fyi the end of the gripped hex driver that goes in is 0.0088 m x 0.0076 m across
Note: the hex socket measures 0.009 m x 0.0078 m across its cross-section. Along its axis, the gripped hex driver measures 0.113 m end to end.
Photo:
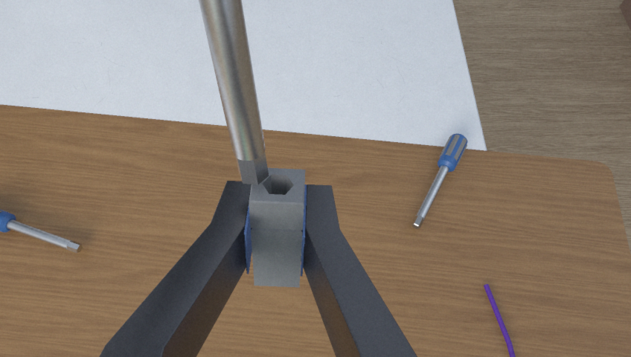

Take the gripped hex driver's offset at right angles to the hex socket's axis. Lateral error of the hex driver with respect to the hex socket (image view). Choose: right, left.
Left
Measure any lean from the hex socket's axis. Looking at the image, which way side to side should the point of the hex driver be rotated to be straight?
Left
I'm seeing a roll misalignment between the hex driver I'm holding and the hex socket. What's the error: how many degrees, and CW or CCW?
9° CW
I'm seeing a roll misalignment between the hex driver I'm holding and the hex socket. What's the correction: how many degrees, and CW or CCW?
9° CCW
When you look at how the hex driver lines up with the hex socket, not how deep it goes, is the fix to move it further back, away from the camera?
No
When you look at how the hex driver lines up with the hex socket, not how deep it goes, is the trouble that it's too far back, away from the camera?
Yes
